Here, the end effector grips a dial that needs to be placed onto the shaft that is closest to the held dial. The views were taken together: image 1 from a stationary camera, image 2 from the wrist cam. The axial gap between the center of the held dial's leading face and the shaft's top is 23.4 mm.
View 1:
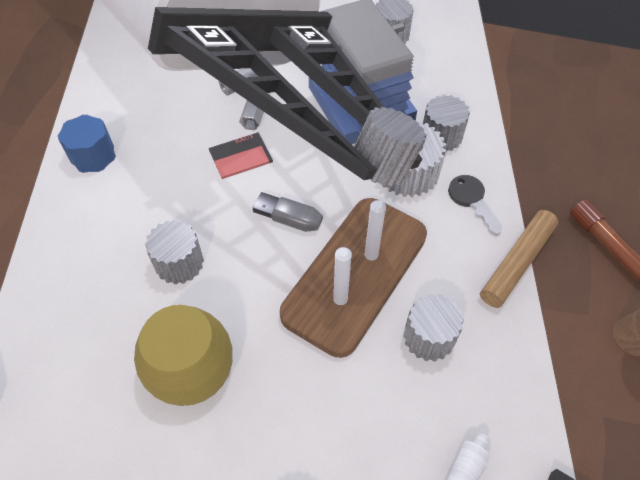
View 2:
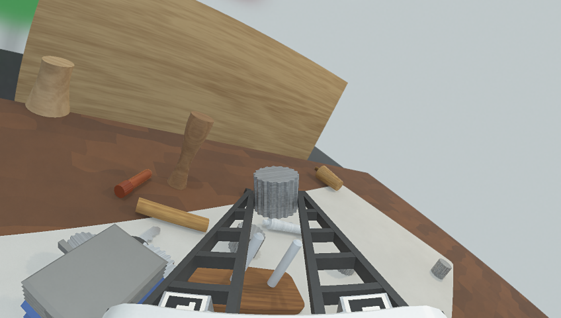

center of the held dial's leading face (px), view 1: (377, 167)
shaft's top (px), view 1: (378, 204)
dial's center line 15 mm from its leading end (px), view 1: (391, 138)
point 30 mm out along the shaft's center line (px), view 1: (384, 162)
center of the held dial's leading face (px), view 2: (275, 208)
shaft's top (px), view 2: (259, 234)
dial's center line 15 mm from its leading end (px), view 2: (276, 185)
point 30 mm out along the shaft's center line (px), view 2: (280, 196)
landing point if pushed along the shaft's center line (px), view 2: (259, 237)
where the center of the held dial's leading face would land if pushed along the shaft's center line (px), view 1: (373, 199)
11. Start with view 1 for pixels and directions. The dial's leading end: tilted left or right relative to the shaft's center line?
left
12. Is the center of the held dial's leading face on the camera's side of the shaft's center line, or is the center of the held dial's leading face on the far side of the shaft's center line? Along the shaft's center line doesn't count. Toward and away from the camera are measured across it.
far side
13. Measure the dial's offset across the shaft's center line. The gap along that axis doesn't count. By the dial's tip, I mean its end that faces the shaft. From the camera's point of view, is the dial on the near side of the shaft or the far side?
The far side.
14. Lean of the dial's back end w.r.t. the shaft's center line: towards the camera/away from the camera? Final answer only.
away
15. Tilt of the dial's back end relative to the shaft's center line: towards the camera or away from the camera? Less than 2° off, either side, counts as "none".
away
